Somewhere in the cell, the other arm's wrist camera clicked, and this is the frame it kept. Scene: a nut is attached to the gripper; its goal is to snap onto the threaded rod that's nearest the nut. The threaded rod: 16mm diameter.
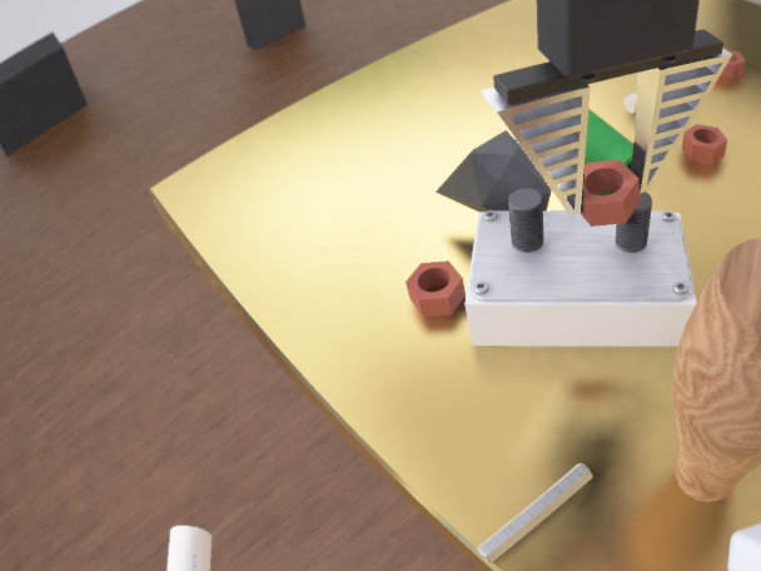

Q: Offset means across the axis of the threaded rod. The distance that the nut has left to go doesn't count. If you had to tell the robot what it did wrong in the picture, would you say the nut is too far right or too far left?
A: I'd say it's too far left.

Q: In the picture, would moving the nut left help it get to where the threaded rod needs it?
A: No

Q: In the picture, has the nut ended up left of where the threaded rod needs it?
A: Yes

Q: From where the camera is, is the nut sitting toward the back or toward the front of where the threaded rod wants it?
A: front

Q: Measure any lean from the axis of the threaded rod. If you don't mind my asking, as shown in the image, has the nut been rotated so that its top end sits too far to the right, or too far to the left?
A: Its top end sits 8° too far to the left.

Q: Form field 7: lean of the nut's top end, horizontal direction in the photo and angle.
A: Left, 8°

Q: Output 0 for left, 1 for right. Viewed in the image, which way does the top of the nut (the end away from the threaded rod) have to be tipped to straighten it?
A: 1

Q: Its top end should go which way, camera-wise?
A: Away from the camera.

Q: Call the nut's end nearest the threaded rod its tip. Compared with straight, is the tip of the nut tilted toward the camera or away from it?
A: The tip is tilted 6° away from the camera.
